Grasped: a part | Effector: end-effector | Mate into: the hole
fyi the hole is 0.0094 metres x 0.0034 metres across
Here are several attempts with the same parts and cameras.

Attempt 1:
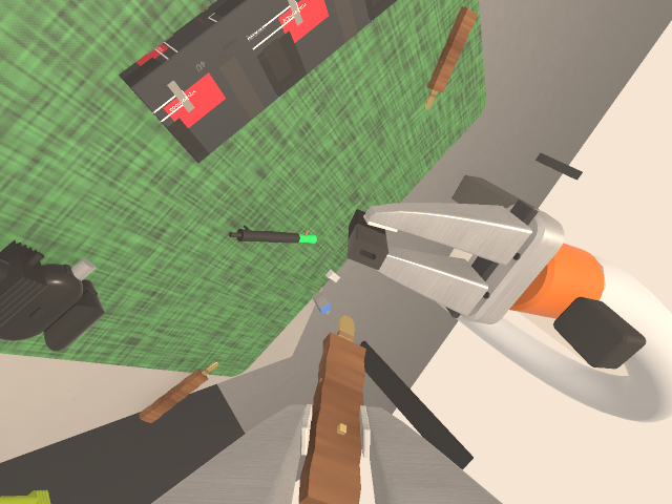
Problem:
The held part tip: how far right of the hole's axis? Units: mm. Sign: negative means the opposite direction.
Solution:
-10.4

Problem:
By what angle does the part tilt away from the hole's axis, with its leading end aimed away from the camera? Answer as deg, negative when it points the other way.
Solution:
-5.1

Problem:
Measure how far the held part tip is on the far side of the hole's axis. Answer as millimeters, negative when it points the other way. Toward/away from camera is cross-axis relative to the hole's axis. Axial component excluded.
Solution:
21.8

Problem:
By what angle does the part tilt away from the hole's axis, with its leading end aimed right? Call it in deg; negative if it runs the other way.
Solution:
2.6
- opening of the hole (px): (367, 254)
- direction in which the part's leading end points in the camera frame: [0.10, -0.56, 0.83]
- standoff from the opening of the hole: 24.9 mm

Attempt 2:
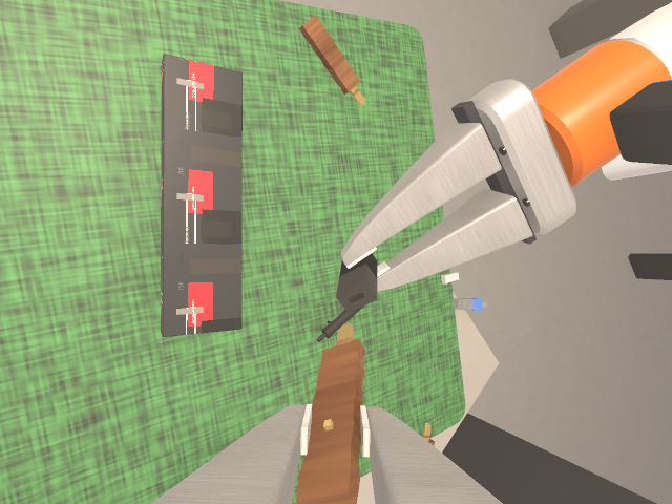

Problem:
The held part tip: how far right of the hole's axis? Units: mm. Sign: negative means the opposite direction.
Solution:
-3.6

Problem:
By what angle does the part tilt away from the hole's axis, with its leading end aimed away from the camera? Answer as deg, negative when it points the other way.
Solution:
0.0

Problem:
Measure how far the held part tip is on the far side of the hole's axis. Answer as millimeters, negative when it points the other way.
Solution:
6.6

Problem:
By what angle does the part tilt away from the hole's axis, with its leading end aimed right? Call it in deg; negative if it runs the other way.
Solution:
0.0
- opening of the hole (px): (356, 297)
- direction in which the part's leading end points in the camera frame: [0.10, -0.47, 0.88]
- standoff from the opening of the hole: 15.2 mm

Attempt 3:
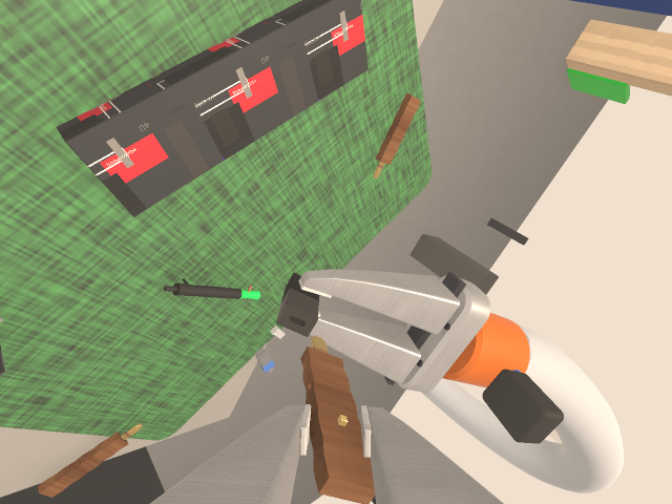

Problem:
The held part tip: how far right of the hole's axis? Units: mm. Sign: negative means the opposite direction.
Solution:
11.4

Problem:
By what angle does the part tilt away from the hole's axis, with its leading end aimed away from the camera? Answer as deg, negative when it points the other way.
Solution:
2.3

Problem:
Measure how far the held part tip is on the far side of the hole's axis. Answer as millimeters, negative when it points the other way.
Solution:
4.4

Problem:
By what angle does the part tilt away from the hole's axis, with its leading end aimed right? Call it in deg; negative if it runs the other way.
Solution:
-8.2
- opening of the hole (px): (297, 321)
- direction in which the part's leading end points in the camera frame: [-0.16, -0.33, 0.93]
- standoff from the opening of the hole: 6.7 mm

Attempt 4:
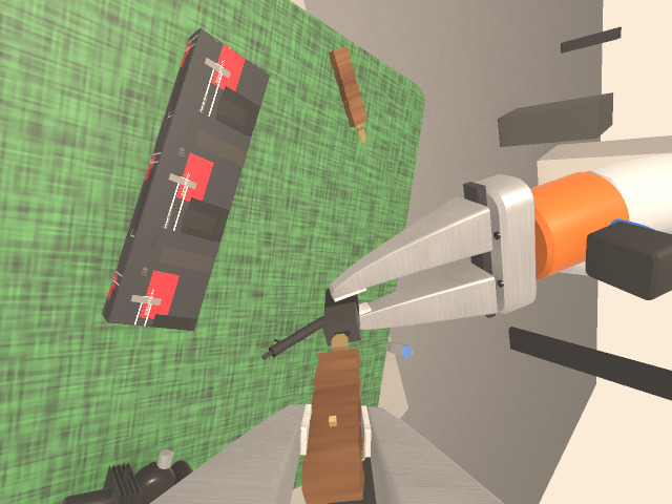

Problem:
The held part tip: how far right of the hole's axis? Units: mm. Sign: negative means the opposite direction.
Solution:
-1.0

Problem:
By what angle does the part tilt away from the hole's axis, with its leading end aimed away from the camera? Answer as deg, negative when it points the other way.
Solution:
3.8

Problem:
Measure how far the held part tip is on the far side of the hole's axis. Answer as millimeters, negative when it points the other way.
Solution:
-6.0

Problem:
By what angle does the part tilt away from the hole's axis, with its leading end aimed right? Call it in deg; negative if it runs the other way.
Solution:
1.0
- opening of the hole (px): (341, 334)
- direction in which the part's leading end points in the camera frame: [0.04, -0.36, 0.93]
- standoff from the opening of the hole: 8.6 mm

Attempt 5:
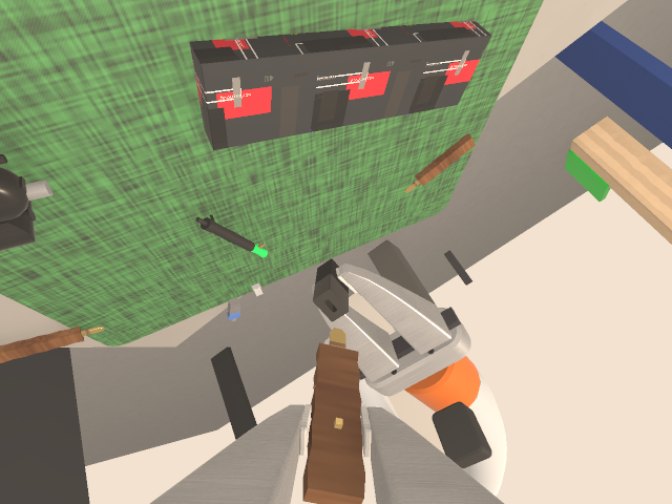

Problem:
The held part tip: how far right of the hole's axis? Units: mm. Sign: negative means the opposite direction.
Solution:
4.4

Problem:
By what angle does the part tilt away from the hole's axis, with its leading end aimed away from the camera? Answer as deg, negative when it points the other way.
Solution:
0.0

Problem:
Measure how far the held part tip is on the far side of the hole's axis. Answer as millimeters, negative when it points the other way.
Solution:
-3.1

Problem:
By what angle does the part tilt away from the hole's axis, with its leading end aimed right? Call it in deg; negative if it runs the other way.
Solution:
0.0
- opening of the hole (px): (330, 306)
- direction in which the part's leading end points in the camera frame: [0.02, -0.42, 0.91]
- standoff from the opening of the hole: 25.9 mm

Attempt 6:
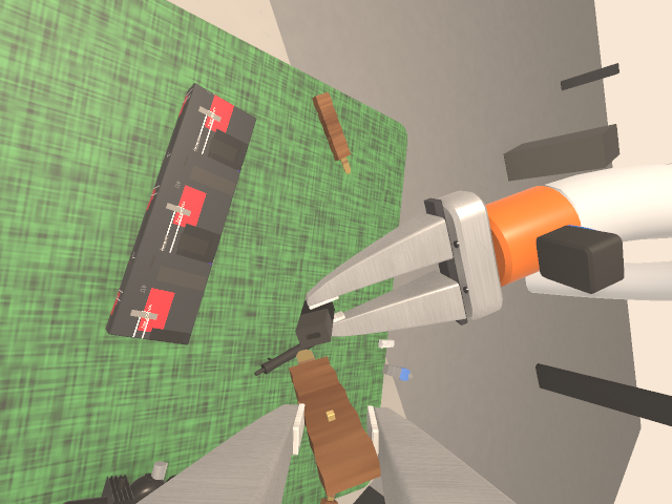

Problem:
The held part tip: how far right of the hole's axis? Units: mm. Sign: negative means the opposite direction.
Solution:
-3.6

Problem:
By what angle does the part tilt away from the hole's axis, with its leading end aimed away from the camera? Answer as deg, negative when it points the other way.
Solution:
11.0

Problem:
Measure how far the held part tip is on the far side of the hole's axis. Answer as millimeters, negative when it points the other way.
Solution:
-7.2

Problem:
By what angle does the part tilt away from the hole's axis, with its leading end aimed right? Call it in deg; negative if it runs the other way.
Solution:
-16.6
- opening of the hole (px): (313, 336)
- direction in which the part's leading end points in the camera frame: [-0.27, -0.19, 0.95]
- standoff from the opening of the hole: 27.8 mm
